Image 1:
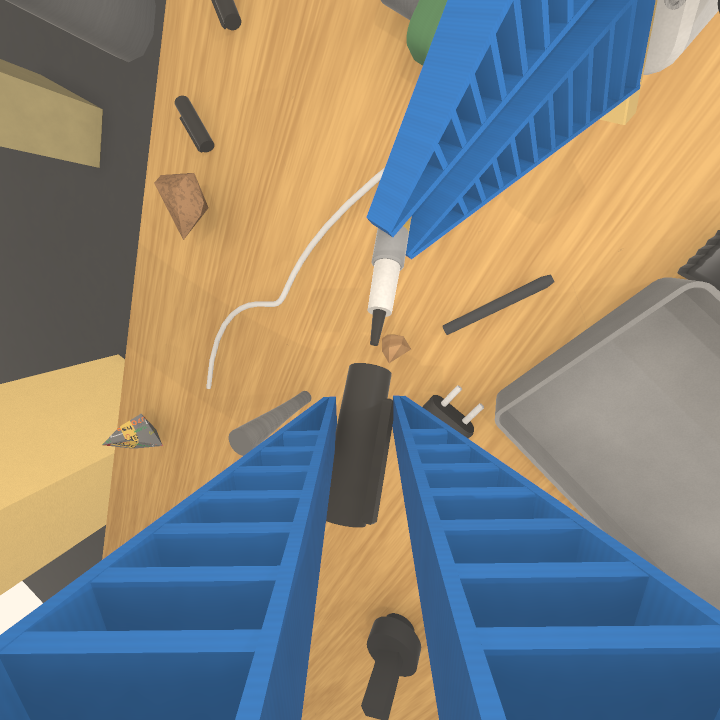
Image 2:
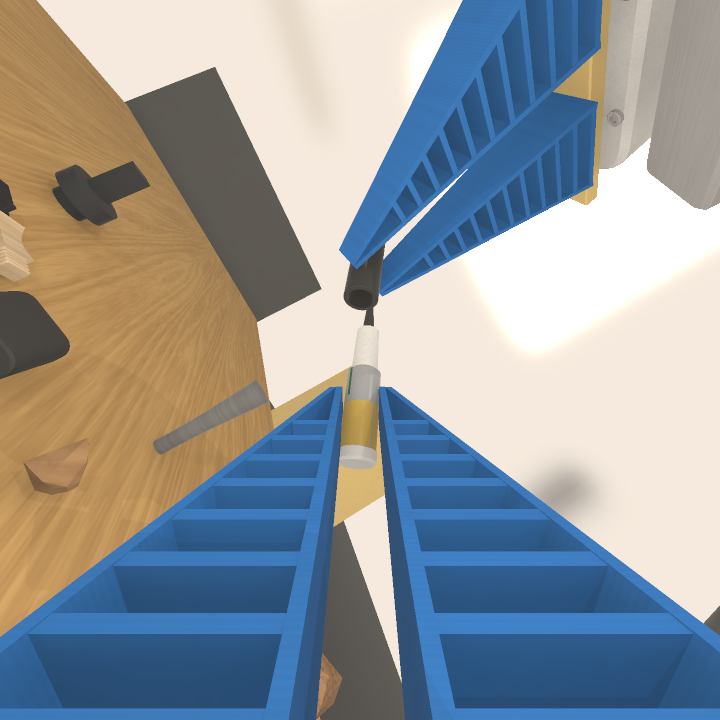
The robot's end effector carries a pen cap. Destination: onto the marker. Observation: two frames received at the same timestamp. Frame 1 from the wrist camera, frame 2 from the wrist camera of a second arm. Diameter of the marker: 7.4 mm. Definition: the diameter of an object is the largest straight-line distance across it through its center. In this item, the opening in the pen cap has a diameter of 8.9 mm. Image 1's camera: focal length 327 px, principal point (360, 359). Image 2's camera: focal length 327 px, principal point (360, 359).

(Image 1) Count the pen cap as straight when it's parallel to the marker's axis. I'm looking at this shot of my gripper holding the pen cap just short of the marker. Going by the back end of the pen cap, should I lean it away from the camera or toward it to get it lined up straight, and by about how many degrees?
Away from the camera, 2°
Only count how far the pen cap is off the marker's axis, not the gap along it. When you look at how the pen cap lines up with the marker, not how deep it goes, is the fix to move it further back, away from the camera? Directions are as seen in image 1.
No
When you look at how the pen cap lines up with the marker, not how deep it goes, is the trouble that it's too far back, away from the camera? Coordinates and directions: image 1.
Yes
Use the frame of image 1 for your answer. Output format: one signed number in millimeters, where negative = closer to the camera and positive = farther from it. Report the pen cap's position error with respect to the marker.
4.1
